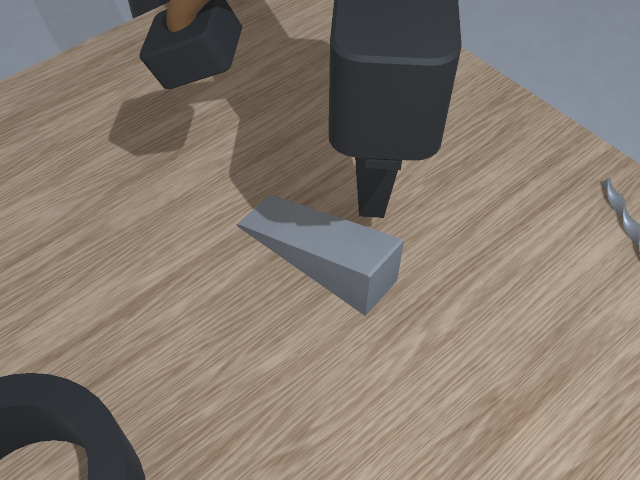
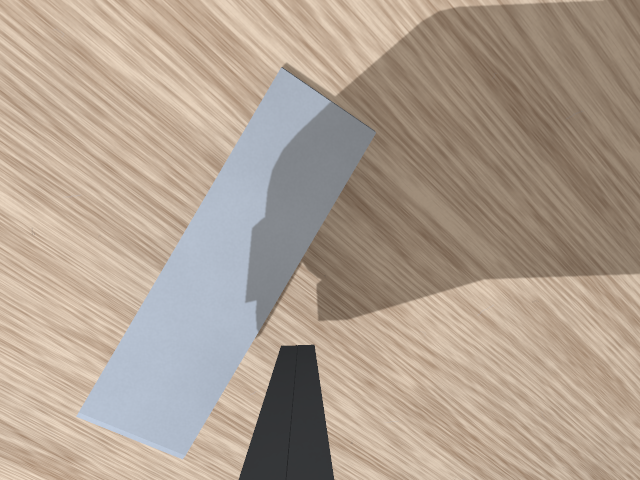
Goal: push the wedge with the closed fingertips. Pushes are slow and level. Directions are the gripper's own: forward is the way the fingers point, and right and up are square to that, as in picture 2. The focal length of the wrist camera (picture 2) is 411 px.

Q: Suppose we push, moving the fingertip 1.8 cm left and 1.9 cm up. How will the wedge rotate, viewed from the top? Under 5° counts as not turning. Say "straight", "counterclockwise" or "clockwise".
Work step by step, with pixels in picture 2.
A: The push goes from (299, 360) to (236, 313).
In picture 2, it goes mostly left.
The center of mass is at (212, 293). Projected to the push's height, it's at (206, 307).
The push's line passes above the center of mass.
Pushing left, above the center of mass, turns it counterclockwise.
Answer: counterclockwise

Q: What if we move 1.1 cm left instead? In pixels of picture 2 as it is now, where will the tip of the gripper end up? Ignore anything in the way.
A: (264, 362)
